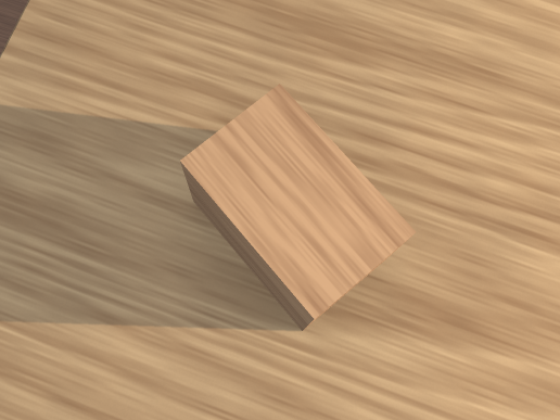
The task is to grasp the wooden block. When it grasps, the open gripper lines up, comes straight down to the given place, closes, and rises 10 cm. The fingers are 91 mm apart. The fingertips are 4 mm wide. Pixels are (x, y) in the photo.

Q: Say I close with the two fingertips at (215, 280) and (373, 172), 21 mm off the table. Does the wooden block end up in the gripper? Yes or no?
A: Yes
